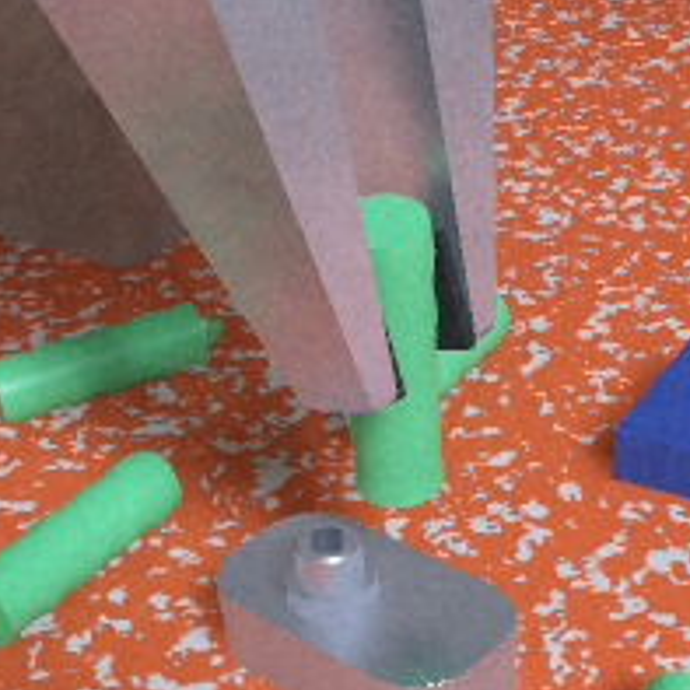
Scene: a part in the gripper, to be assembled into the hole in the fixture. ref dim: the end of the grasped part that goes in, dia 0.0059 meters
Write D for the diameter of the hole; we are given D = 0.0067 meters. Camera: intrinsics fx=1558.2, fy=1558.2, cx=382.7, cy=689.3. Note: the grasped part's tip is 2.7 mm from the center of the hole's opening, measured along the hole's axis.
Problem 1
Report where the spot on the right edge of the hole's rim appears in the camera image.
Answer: (349, 538)
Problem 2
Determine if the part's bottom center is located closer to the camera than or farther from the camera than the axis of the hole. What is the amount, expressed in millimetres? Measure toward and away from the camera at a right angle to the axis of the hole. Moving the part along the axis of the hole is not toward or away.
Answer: Farther, 4 mm
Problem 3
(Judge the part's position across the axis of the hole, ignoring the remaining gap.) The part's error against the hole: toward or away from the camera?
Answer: Away
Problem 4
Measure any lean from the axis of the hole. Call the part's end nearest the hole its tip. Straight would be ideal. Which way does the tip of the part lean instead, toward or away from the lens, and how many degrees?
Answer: Away from the lens, 7°
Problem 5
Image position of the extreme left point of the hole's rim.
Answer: (304, 542)
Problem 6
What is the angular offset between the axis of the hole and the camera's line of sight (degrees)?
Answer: 54 deg
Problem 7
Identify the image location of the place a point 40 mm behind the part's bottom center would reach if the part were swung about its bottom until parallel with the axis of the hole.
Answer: (381, 256)
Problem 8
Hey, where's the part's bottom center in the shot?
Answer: (400, 503)
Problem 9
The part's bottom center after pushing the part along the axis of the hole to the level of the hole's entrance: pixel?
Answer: (402, 518)
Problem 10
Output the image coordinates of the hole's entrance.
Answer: (327, 540)
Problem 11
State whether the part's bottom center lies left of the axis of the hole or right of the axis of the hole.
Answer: Right
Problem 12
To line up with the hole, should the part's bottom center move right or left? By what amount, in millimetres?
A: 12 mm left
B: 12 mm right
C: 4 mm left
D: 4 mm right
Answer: A
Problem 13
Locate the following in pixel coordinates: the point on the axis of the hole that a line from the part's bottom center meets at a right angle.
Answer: (325, 525)
